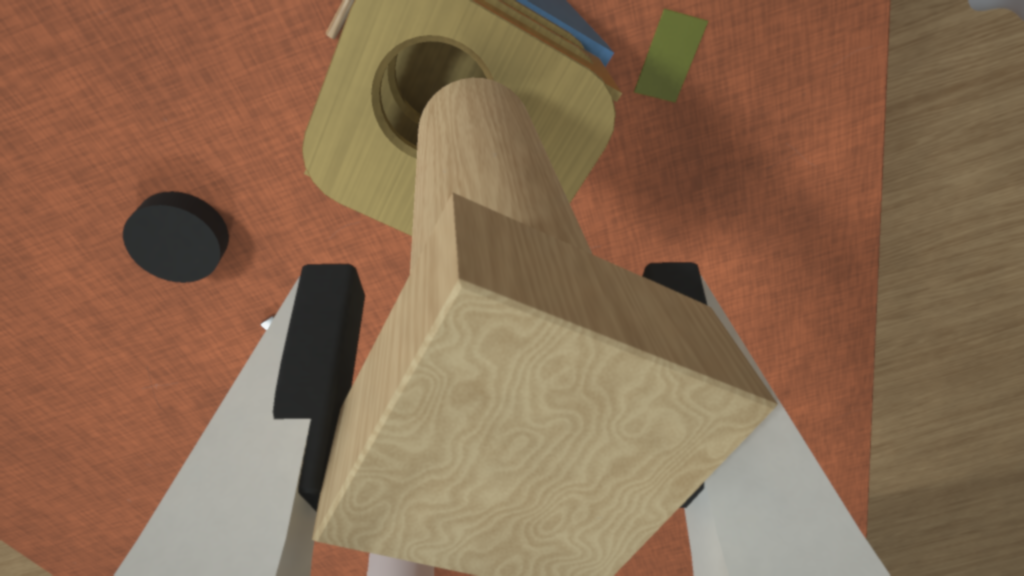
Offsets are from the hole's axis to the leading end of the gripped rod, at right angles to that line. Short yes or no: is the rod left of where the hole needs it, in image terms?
No
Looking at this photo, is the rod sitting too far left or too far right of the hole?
It's sitting too far right.
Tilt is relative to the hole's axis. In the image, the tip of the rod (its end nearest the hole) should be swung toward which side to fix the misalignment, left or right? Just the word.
right
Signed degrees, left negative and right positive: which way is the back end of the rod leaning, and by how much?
+5°
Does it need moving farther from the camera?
No.
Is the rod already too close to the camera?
No
